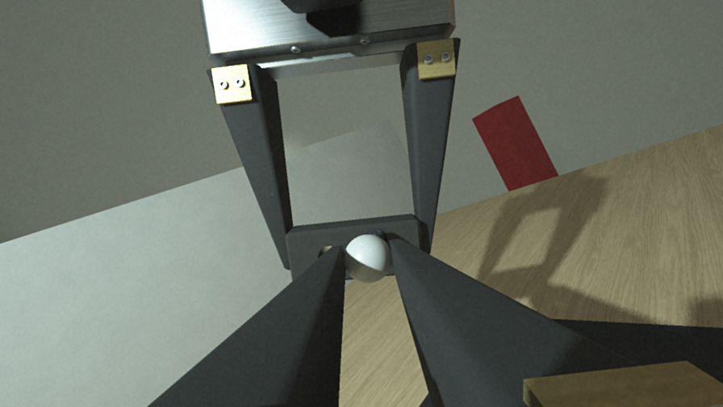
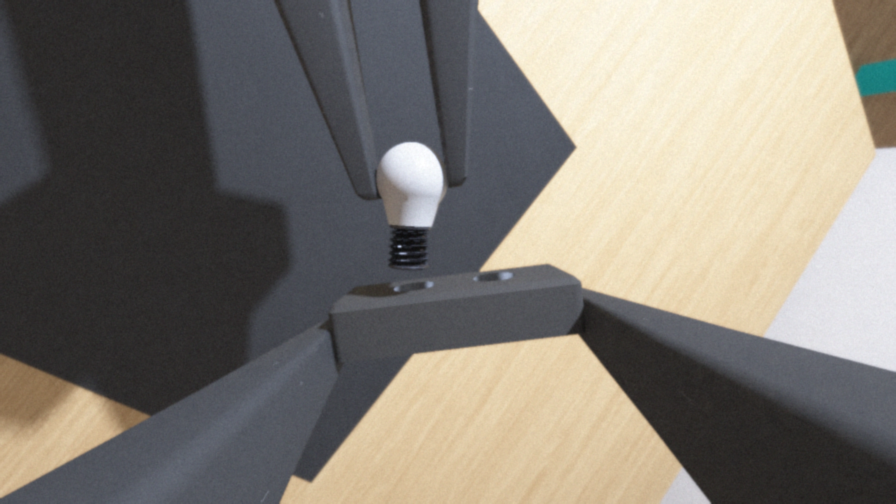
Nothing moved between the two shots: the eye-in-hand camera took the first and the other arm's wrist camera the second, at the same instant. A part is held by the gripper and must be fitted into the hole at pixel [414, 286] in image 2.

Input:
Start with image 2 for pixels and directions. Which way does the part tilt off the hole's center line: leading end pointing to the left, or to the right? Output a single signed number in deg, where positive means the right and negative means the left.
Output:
-10
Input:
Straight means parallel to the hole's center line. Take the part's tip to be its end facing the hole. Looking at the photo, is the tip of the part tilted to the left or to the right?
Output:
To the left.
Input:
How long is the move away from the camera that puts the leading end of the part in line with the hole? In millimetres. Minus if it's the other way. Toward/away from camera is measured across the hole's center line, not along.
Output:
10
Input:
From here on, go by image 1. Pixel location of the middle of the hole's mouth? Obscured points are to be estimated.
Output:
(377, 253)
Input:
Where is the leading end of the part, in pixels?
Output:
(376, 239)
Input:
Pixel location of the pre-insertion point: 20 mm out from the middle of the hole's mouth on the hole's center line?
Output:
(379, 268)
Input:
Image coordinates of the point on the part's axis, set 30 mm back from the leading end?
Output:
(365, 263)
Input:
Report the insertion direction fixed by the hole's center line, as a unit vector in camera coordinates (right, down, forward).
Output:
[0.02, -0.18, 0.98]
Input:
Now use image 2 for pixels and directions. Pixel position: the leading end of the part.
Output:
(408, 267)
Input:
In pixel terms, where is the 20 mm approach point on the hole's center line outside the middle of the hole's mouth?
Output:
(406, 223)
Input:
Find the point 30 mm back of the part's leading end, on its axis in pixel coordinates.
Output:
(413, 160)
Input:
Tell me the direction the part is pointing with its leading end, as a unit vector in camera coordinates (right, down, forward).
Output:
[-0.06, 0.99, 0.10]
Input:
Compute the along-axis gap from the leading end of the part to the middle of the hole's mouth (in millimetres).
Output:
8 mm
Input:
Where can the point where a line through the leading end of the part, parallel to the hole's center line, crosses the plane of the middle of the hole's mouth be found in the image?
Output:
(411, 293)
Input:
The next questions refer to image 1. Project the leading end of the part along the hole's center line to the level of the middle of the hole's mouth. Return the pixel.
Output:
(375, 234)
